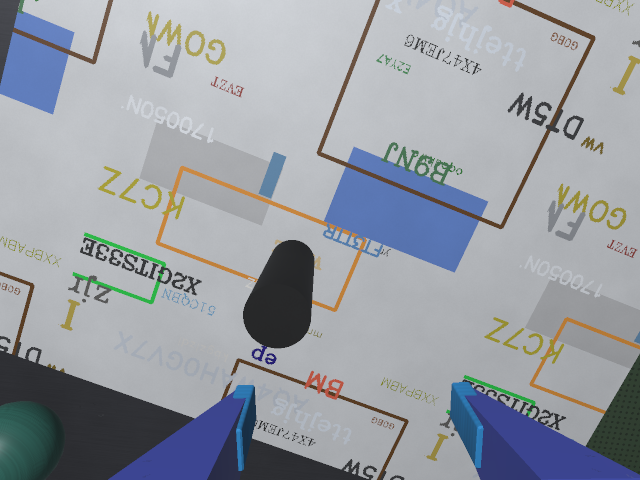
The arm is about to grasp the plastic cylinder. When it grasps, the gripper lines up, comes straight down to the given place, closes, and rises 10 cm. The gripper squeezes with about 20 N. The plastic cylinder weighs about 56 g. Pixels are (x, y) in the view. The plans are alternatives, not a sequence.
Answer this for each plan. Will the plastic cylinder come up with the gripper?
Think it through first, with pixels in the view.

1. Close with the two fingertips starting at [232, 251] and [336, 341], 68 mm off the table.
Way in: clear.
The fingers overlap it by 28 mm from their tips.
Width at the pads: 28 mm
Once gripped, the pads press on it head-on.
Weight: about 56 g
Center of mass: [286, 283], 0 mm horizontally from the middle of where it's gripped
The pads can hold that.
Answer: Yes

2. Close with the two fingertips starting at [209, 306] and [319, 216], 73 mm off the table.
Way in: clear.
The fingers overlap it by 23 mm from their tips.
They meet a corner or a slope.
That's too steep for friction to hold.
Answer: No

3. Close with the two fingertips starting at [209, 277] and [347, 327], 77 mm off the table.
Way in: clear.
The fingers overlap it by 19 mm from their tips.
Width at the pads: 28 mm
Once gripped, the pads press on it head-on.
Weight: about 56 g
Center of mass: [286, 283], 1 mm horizontally from the middle of where it's gripped
The pads can hold that.
Answer: Yes

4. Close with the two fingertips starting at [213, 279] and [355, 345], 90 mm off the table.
Way in: clear.
The fingers overlap it by 6 mm from their tips.
Width at the pads: 28 mm
Once gripped, the pads press on it head-on.
Weight: about 56 g
Center of mass: [286, 283], 1 mm horizontally from the middle of where it's gripped
The pads can hold that.
Answer: Yes

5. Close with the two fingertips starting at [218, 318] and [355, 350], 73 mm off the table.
Way in: clear.
The fingers overlap it by 23 mm from their tips.
They meet a corner or a slope.
That's too steep for friction to hold.
Answer: No
